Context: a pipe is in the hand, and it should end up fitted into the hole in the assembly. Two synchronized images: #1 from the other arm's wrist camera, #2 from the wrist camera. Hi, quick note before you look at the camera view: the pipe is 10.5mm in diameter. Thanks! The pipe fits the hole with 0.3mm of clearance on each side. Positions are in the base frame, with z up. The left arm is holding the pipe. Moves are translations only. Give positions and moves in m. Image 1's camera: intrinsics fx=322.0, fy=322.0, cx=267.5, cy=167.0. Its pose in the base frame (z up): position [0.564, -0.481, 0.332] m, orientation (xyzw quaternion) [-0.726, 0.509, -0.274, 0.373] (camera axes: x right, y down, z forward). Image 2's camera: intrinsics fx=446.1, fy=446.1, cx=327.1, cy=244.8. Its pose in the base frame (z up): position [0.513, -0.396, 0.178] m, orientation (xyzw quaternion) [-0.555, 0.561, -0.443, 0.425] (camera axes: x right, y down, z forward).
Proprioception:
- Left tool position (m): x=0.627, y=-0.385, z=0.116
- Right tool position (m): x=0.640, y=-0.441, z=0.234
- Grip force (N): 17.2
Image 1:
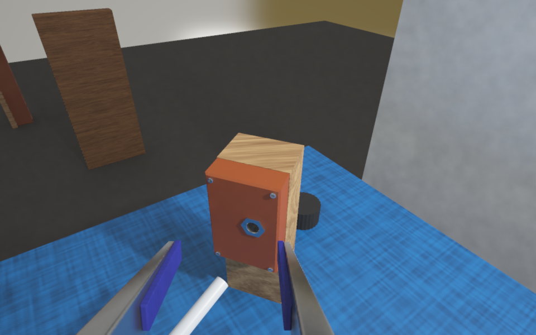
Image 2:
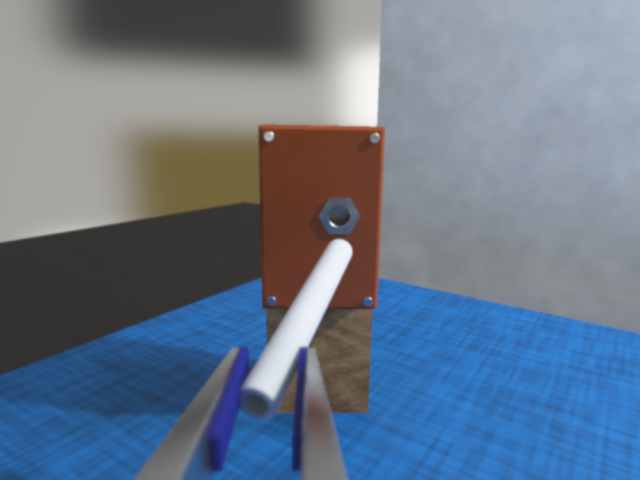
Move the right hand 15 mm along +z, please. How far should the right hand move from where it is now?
x=0.000, y=0.000, z=0.015
